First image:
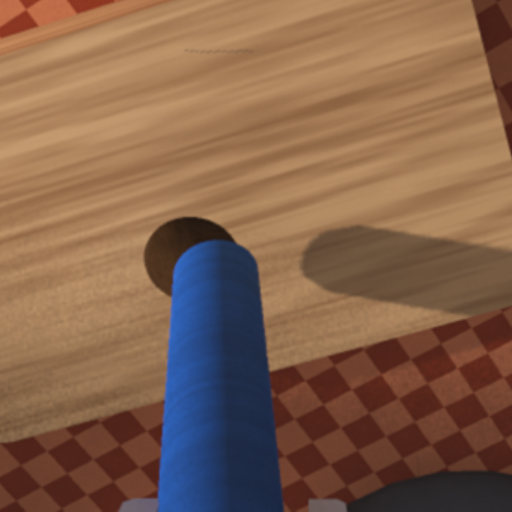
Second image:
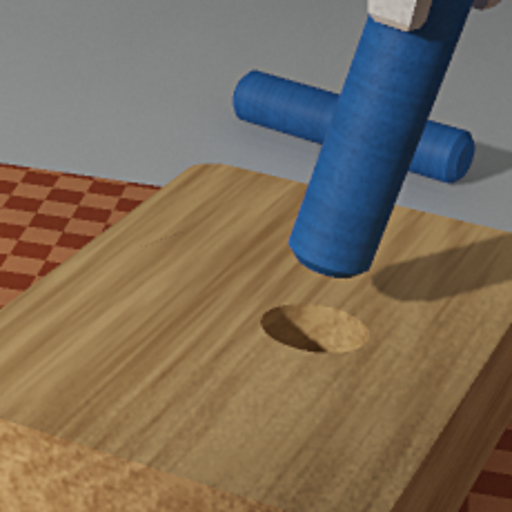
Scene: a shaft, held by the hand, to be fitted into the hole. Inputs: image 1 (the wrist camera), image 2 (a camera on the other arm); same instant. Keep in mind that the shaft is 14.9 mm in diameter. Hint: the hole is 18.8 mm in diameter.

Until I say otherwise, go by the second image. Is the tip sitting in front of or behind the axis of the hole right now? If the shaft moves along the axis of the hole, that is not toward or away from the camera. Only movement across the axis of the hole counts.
behind

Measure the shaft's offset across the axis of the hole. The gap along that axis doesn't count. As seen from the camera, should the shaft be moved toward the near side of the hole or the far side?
near

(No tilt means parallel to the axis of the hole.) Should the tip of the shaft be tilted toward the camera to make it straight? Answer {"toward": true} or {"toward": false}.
{"toward": false}

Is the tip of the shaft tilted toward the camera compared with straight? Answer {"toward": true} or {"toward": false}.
{"toward": true}
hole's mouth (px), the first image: [192, 260]
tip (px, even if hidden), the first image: [216, 267]
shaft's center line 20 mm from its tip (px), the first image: [217, 351]
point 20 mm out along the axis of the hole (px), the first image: [171, 325]
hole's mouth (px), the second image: [314, 327]
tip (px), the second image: [325, 264]
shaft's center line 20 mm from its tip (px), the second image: [365, 156]
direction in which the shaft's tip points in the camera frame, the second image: [-0.24, 0.83, 0.51]
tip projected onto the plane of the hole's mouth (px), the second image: [317, 310]
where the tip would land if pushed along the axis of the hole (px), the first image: [222, 242]
